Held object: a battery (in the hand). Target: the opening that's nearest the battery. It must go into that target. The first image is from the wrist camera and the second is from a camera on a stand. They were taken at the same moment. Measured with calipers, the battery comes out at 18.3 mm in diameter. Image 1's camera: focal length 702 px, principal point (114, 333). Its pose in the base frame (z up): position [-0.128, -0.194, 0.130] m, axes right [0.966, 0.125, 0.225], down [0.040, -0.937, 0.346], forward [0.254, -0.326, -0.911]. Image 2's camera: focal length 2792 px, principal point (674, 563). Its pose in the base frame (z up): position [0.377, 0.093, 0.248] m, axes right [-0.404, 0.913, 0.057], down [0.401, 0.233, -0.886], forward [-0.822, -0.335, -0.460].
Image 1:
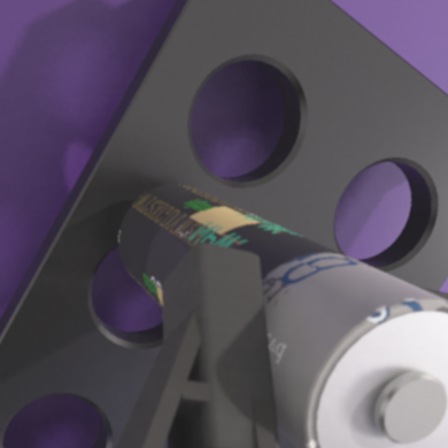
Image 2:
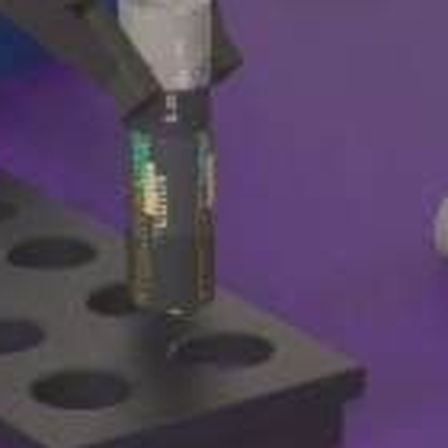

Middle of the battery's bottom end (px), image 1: (170, 238)
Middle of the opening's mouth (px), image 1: (147, 292)
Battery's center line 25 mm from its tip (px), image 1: (226, 278)
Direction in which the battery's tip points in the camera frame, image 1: [-0.23, -0.34, 0.91]
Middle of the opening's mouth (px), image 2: (133, 299)
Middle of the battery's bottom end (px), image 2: (171, 297)
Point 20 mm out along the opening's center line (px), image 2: (130, 211)
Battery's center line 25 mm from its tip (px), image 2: (168, 185)
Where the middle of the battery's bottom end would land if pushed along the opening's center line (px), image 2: (171, 311)
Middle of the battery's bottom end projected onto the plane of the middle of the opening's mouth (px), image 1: (164, 234)
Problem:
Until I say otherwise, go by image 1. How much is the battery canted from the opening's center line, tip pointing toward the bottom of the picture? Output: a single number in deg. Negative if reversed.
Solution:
+1
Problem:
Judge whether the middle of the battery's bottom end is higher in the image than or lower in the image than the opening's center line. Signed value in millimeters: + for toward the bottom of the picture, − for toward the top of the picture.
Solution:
-10.4
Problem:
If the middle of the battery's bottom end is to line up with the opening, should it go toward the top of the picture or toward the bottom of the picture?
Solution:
Down
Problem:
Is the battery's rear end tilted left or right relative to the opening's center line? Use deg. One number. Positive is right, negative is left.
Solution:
0
